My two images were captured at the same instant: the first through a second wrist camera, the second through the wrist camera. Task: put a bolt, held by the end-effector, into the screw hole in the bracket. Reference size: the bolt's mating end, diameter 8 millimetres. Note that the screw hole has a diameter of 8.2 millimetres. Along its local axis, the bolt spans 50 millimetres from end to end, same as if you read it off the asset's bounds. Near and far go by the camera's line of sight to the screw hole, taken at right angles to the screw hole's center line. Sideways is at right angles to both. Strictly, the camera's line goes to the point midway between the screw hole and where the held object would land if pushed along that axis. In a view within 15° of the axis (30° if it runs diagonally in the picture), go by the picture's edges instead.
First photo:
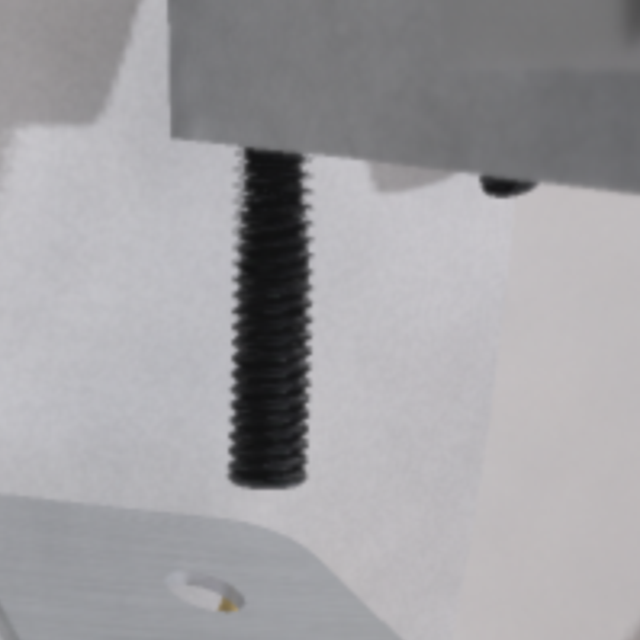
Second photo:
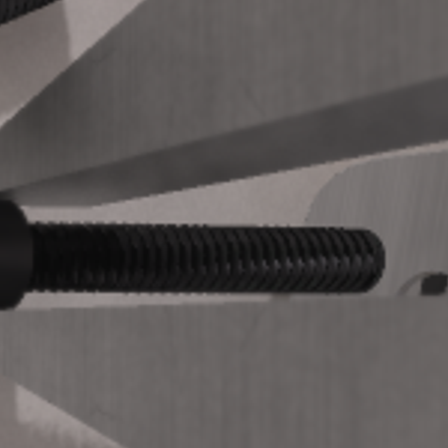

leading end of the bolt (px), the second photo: (360, 261)
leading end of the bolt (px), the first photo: (266, 480)
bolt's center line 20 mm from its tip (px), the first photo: (272, 273)
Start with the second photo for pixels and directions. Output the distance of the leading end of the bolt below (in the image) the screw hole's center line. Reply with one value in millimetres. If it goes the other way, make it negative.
-2
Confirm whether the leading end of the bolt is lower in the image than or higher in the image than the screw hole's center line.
higher
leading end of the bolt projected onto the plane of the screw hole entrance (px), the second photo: (428, 285)
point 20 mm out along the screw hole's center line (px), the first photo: (272, 404)
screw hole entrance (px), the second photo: (426, 304)
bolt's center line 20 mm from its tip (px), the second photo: (207, 259)
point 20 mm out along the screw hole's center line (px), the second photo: (312, 265)
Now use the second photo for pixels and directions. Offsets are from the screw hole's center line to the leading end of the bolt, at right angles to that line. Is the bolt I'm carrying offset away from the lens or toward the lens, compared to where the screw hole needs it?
It's offset away from the lens.
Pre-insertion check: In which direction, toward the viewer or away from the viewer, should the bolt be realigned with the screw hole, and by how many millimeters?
Toward the viewer, 1 mm
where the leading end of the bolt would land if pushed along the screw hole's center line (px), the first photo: (225, 592)
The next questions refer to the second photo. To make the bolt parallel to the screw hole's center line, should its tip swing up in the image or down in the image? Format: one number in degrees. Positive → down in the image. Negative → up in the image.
15
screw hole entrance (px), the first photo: (205, 591)
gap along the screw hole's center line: 12 mm
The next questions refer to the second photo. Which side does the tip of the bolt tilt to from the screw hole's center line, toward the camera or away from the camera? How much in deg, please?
7° toward
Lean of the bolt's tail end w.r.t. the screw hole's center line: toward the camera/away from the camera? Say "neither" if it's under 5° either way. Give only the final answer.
away
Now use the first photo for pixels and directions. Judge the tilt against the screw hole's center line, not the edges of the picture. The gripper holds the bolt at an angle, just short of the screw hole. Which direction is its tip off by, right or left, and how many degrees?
Right, 17 degrees
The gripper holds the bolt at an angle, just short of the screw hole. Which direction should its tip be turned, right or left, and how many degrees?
Left, 17 degrees
